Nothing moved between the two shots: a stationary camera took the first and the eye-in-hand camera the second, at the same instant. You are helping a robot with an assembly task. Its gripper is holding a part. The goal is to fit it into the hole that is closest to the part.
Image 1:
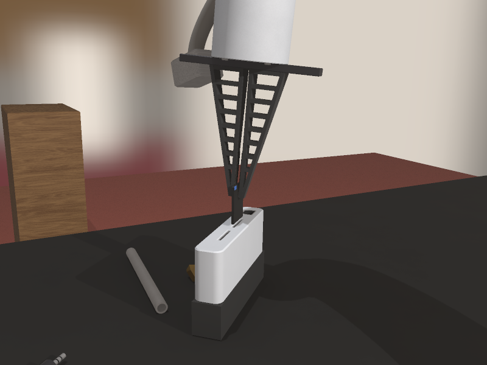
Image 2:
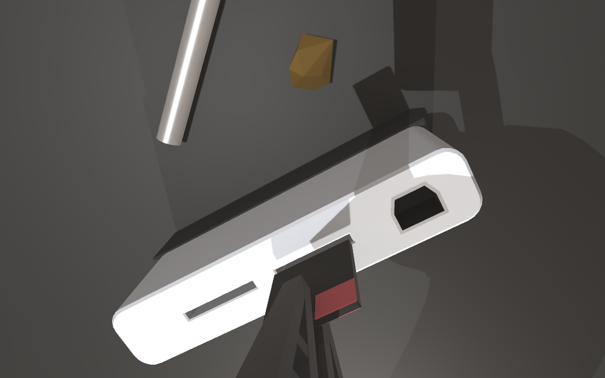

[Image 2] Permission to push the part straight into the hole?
Yes. It's lined up and straight, so push it straight in.
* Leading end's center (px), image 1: (237, 220)
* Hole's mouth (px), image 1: (237, 222)
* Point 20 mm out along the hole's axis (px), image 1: (237, 200)
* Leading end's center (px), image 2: (312, 259)
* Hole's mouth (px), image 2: (313, 256)
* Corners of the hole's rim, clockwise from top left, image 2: (274, 270), (349, 234), (353, 241), (279, 277)
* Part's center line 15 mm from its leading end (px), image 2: (311, 286)
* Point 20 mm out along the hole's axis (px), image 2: (311, 292)
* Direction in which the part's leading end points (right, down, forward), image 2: [0.04, -0.30, 0.95]
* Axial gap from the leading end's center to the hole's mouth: 2 mm
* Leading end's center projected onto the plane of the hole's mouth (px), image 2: (312, 256)
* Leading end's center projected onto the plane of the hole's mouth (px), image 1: (237, 222)
